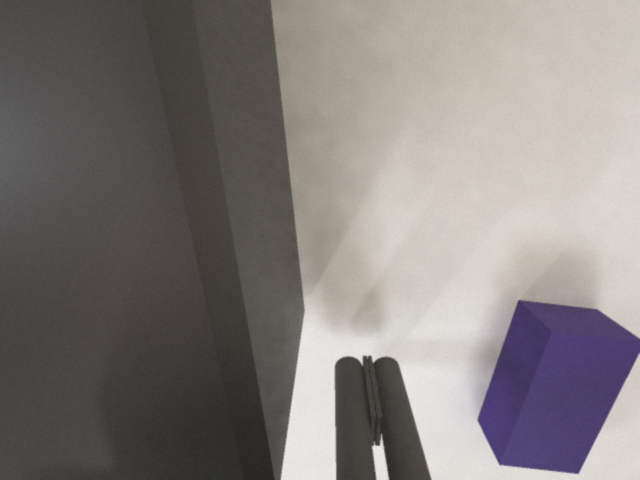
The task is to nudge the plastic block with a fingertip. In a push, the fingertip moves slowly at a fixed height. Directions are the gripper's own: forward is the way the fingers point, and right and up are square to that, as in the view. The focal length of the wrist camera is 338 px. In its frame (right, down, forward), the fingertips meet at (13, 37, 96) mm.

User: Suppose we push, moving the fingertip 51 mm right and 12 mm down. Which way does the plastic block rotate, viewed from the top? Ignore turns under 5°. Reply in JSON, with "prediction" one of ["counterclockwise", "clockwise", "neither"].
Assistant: {"prediction": "counterclockwise"}
